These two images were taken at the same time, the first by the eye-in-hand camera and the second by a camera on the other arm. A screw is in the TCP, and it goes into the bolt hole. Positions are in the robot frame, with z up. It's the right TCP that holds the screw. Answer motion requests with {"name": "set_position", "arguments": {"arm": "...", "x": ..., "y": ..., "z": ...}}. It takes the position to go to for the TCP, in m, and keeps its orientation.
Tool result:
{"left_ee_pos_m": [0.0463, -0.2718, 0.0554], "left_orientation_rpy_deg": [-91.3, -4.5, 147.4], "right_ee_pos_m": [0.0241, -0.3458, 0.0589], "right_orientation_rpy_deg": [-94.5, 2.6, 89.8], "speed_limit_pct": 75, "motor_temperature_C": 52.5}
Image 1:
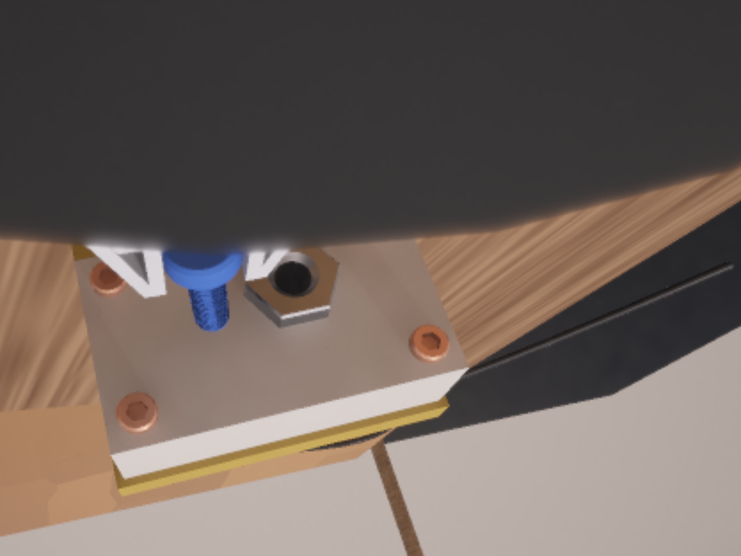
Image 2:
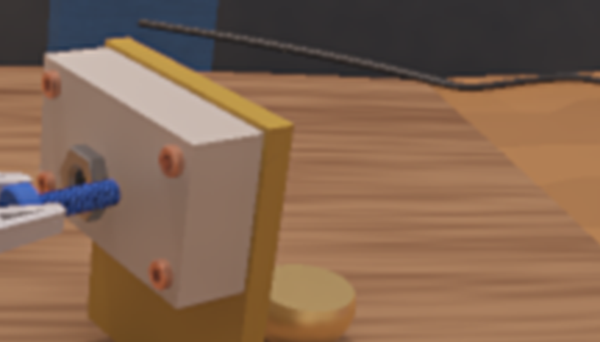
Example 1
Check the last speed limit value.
75%
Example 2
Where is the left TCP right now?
[0.0463, -0.2718, 0.0554]
